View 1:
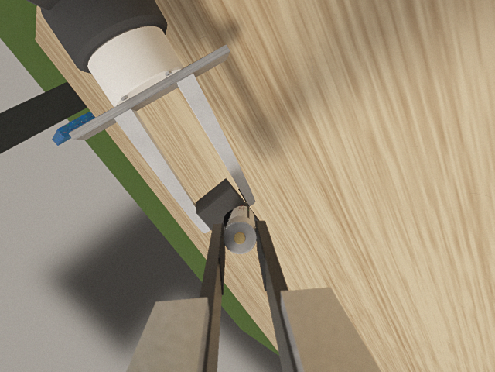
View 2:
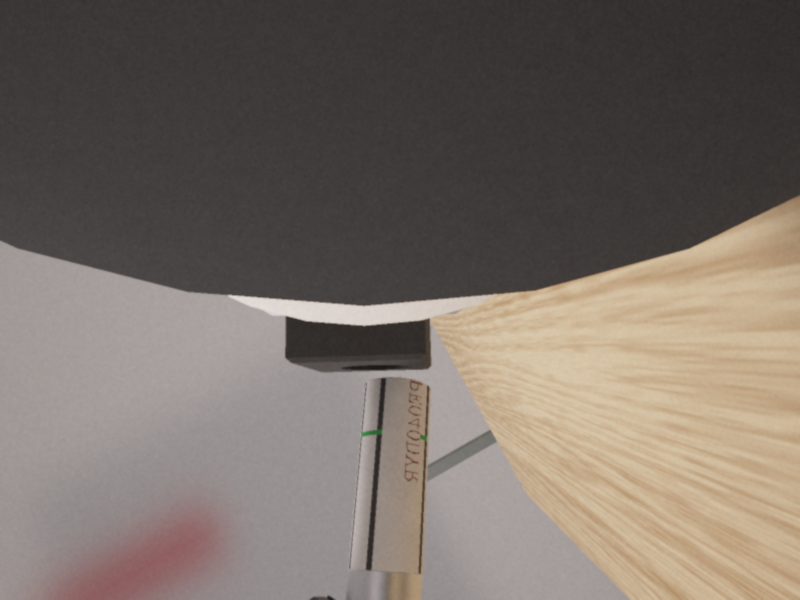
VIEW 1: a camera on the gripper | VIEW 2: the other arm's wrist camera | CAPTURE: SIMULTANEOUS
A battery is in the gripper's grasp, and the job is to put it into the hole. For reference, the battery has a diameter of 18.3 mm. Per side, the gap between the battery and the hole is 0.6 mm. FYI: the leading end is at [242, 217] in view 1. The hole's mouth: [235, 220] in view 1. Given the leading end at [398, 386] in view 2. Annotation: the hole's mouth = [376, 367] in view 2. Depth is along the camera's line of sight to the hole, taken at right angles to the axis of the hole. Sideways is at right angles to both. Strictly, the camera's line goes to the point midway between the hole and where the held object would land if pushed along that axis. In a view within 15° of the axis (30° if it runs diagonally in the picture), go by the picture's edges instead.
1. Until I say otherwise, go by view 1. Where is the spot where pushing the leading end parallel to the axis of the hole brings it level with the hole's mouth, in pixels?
[240, 215]
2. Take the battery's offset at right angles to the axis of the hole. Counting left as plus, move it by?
5.9 mm
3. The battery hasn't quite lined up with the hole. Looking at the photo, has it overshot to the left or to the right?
It has overshot to the right.
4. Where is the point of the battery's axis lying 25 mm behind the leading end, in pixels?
[241, 223]
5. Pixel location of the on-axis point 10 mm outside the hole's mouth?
[237, 225]
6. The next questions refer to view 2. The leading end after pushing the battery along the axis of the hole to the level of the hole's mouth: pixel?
[397, 366]
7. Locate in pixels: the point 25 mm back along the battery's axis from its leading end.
[391, 479]
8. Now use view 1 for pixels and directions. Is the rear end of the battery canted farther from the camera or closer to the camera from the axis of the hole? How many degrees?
14° closer
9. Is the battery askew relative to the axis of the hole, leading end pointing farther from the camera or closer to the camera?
farther
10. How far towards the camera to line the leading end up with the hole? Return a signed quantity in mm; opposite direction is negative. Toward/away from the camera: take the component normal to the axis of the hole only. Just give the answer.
-1.9
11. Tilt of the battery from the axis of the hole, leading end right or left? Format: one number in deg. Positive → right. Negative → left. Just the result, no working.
6
